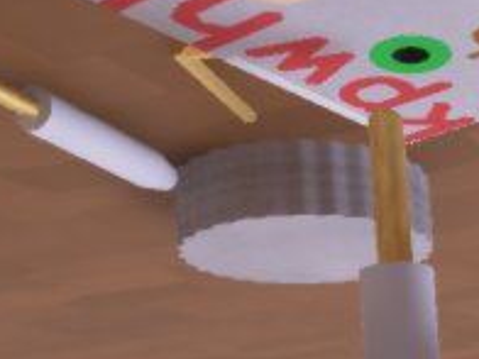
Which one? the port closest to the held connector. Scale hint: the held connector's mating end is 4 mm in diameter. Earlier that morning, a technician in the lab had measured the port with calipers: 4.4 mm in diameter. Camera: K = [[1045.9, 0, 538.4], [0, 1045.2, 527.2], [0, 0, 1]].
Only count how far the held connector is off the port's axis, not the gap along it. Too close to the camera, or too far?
Too close.

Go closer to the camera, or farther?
Farther.

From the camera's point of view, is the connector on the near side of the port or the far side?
The near side.

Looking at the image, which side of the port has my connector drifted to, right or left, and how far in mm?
Left, 3.4 mm

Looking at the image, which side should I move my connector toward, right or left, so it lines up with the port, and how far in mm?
Right, 3.4 mm
